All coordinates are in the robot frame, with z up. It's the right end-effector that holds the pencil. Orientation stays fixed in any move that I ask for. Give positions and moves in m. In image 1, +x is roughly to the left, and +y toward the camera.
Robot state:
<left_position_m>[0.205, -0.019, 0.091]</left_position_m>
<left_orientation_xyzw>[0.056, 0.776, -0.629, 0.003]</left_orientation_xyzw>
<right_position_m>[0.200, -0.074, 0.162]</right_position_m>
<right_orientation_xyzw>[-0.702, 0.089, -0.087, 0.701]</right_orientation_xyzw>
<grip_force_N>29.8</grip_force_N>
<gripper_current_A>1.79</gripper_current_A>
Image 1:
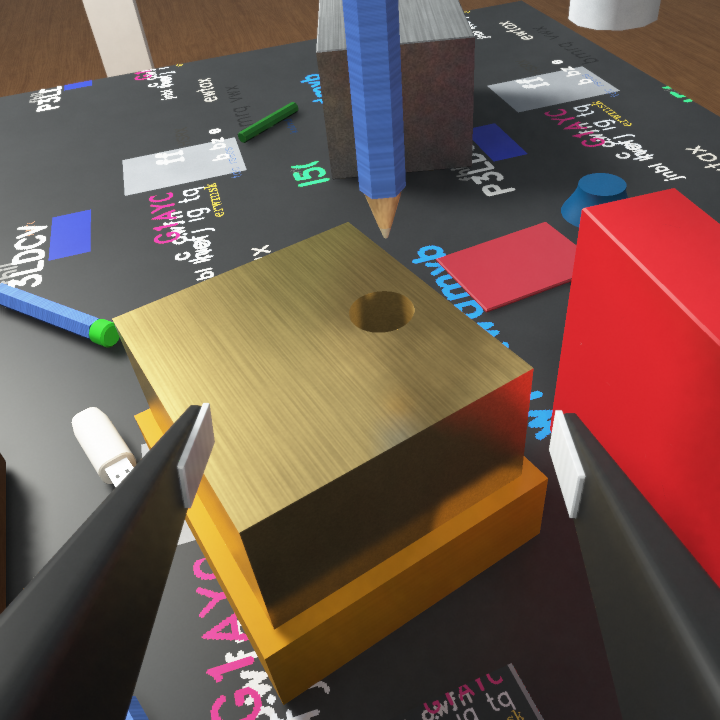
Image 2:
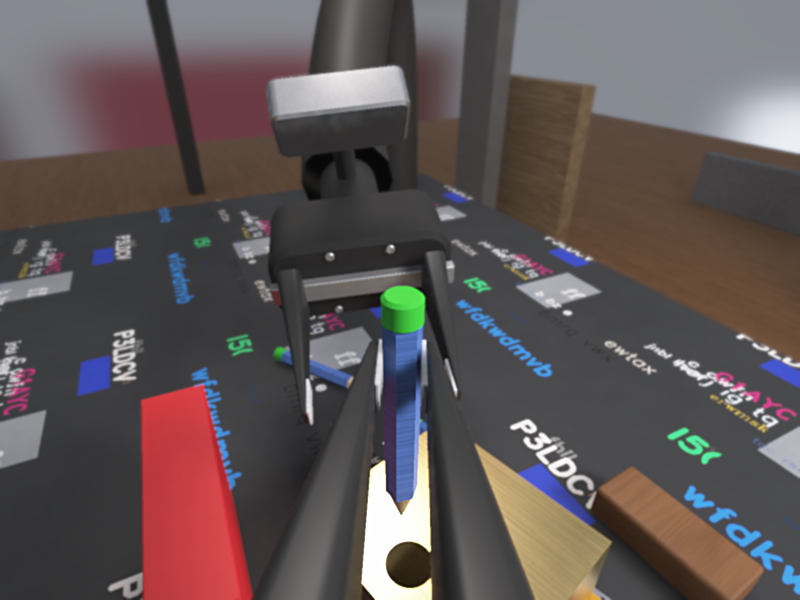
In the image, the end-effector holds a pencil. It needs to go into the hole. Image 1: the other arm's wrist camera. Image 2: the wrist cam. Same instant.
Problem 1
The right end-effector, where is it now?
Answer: [0.200, -0.074, 0.162]

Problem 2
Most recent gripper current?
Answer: 1.79 A

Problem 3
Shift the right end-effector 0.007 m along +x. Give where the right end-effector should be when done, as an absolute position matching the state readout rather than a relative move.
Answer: [0.207, -0.074, 0.162]
